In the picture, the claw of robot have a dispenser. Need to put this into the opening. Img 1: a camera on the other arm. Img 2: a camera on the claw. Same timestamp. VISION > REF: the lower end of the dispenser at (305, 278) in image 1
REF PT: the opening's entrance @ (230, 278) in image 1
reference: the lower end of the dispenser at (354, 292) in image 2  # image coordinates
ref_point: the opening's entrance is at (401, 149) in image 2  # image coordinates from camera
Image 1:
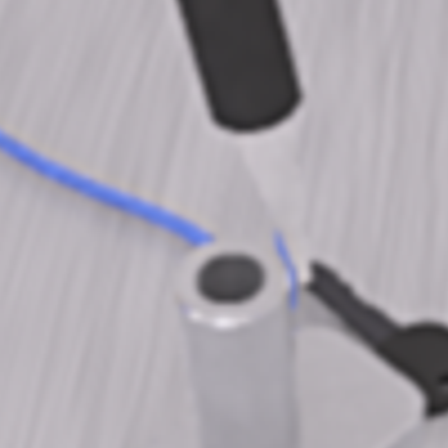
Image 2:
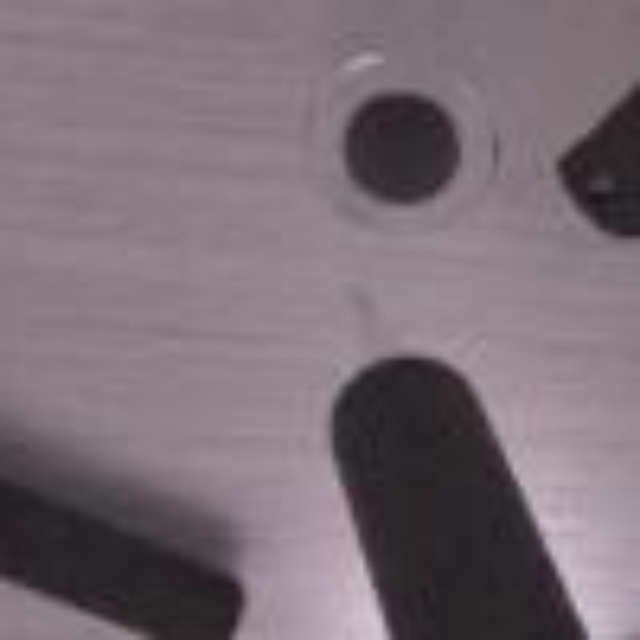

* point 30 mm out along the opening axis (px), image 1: (213, 131)
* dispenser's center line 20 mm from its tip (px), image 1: (274, 169)
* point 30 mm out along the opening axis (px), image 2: (413, 326)
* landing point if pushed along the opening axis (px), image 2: (353, 264)
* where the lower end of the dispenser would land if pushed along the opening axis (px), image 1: (306, 301)
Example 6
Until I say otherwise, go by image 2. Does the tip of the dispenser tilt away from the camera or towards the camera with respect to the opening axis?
away
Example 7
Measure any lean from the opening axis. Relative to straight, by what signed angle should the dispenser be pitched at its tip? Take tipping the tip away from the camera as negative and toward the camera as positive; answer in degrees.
+10°
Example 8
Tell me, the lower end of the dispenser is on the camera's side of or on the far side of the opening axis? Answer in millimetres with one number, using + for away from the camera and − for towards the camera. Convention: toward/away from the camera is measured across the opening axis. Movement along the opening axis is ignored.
12
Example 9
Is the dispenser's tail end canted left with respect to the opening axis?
no
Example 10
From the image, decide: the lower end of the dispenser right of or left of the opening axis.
left
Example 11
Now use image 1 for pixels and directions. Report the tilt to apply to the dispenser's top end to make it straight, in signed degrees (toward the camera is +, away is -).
+9°
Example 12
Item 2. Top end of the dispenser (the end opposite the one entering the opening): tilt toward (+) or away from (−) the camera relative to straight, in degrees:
-9°
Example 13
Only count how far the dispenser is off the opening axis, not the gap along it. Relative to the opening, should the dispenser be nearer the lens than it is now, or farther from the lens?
Farther
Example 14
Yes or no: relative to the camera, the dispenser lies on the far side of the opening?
No
